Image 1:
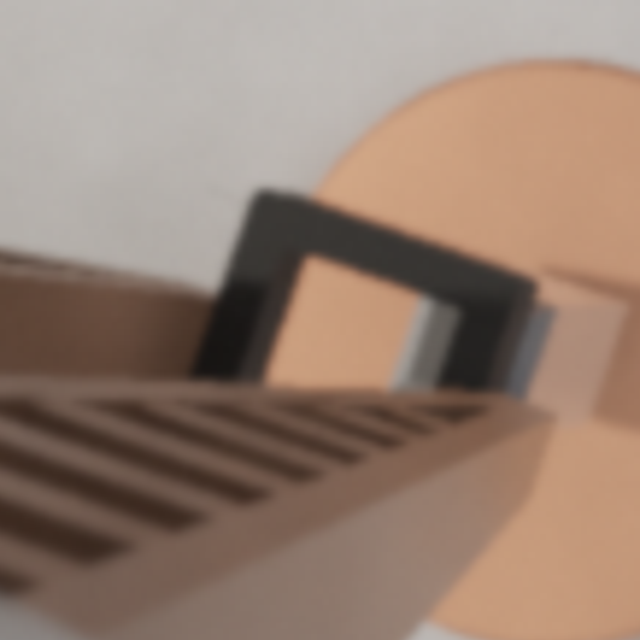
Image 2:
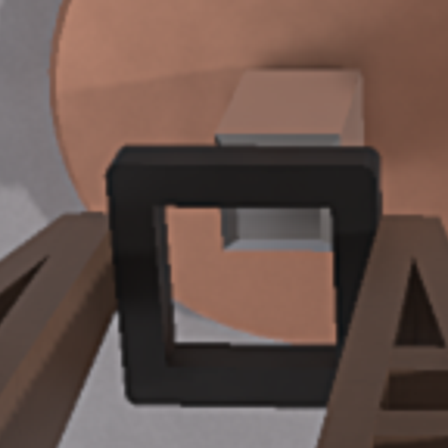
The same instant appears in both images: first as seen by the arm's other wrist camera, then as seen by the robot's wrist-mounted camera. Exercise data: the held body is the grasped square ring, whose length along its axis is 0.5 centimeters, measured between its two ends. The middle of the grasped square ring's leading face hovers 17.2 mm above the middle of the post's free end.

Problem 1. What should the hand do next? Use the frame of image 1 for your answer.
It's lined up and straight, so guide it straight on.
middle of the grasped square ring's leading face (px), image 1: (366, 368)
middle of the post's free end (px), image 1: (463, 350)
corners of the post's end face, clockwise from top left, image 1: (436, 291), (521, 321), (490, 409), (406, 378)
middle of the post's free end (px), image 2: (277, 201)
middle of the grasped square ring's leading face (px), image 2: (254, 266)
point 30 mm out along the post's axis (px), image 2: (224, 345)
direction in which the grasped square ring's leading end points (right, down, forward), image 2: [0.09, -0.40, 0.91]
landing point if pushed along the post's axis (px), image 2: (282, 190)
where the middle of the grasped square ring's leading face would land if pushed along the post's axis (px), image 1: (453, 360)
